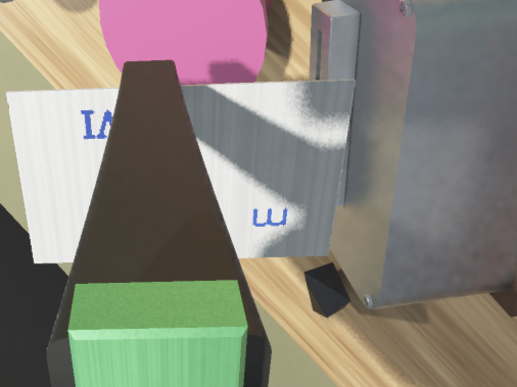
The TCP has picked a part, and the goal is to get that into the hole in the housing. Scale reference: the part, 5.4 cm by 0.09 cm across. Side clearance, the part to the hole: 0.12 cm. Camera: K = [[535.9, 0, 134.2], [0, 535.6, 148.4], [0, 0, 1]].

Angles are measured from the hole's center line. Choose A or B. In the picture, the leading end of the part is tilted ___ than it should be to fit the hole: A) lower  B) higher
A

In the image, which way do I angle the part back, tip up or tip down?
Tip up

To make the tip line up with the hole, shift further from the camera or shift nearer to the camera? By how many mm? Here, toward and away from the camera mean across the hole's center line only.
34.4 mm further

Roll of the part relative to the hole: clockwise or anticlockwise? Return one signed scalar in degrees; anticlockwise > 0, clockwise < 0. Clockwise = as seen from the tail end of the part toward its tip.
2

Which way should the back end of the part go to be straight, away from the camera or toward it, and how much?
Toward the camera, 2 degrees.

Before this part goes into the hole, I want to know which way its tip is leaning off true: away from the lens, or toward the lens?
Toward the lens
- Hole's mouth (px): (316, 112)
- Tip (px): (340, 174)
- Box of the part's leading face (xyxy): [328, 84, 355, 252]
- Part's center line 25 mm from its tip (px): (246, 177)
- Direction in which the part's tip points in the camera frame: [1.00, -0.03, -0.03]
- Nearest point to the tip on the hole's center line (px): (292, 115)
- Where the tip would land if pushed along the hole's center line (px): (370, 170)
